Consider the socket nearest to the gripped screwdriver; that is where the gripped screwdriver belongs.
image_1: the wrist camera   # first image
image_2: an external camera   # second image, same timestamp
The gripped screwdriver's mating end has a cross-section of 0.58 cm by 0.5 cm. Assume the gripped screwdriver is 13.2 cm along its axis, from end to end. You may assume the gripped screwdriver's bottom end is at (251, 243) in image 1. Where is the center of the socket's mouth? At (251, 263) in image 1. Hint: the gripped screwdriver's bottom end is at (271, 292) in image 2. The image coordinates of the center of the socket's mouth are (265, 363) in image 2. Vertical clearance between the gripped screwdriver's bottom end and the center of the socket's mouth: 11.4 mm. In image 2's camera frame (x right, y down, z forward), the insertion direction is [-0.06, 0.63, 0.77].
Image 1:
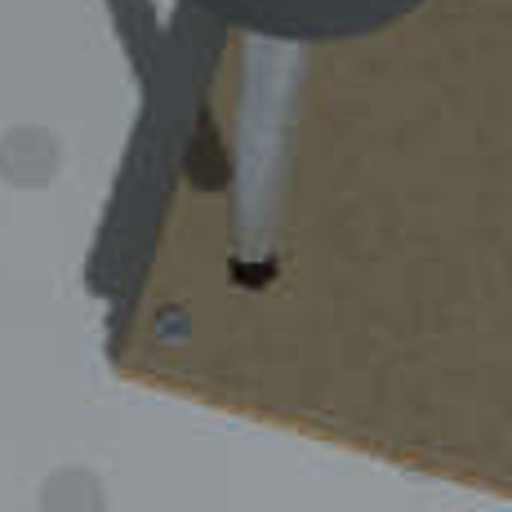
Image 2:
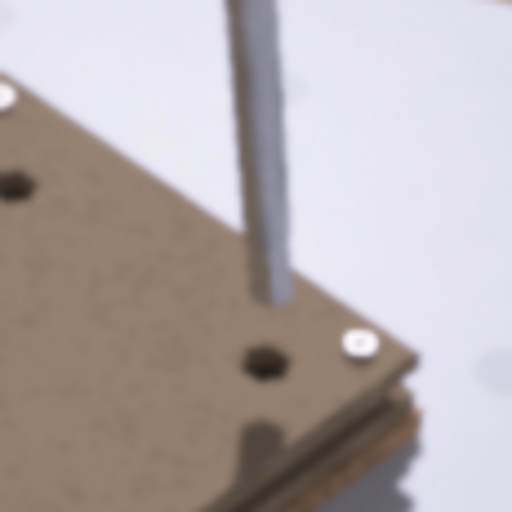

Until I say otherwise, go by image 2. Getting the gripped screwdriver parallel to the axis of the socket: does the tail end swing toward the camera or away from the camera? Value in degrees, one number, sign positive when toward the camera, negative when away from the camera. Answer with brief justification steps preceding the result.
If it were straight, the gripped screwdriver would be seen about 48° from end-on
It's seen about 42° from end-on
Its tail end leans 48 - 42 = 6° toward the camera, so its tip points away from the camera
So: -6

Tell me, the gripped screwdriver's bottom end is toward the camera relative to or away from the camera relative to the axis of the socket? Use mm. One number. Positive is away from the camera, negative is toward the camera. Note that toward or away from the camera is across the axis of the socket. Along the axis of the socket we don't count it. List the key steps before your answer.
Tip at (271, 292), socket at (265, 363)
Gap along the axis ≈ 11.4 mm
Pushed straight in, it lands at (265, 363)
Its miss has a component of 0.5 px away from the camera
Scale that way ≈ 5.7 px/mm
Offset = 0.5 / 5.7 = 0.1 mm
So: 0.1

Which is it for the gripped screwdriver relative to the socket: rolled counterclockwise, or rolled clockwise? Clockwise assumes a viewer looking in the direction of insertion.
counterclockwise

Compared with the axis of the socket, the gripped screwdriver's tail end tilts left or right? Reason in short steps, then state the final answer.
Tip at (271, 292)
30 mm back along its center line: (258, 106)
If it were straight, that would be at (290, 87)
The difference has a component of 30.5 px left
At about 9.16 px/mm, that's 30.5 / 9.16 = 3.3 mm
Its tail end leans asin(3.3 / 30) = 6° that way, so its tip points right
So: left

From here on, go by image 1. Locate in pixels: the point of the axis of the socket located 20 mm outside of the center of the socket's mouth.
(249, 225)

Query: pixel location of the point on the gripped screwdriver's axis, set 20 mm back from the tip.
(261, 173)

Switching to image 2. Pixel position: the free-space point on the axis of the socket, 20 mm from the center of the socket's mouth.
(277, 238)

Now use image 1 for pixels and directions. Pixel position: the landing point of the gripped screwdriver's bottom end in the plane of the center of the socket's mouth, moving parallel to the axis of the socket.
(252, 263)

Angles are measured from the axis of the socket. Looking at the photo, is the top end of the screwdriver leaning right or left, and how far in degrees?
Right, 4°
